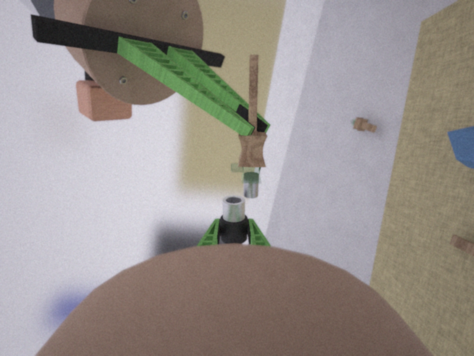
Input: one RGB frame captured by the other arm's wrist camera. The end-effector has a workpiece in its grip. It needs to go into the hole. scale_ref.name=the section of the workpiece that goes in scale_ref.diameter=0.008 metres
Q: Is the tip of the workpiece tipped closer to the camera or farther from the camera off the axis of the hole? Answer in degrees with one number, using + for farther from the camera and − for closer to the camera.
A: 0

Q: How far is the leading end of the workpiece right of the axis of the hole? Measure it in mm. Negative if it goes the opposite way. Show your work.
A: Tip at (250, 195), hole at (233, 199)
Gap along the axis ≈ 2.1 mm
Pushed straight in, it lands at (250, 199)
Its miss has a component of 17.0 px right
Scale that way ≈ 1.86 px/mm
Offset = 17.0 / 1.86 = 9.1 mm
So: 9.1

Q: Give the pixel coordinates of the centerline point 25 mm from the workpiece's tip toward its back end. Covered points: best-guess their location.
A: (251, 149)

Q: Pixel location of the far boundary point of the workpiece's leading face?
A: (250, 192)

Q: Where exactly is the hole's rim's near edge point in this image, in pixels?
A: (233, 203)

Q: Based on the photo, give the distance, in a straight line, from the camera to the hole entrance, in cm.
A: 12.6 cm

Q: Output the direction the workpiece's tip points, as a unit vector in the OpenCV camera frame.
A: [0.00, 0.95, 0.32]

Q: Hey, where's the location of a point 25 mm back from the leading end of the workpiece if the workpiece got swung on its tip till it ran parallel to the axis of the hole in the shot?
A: (251, 149)
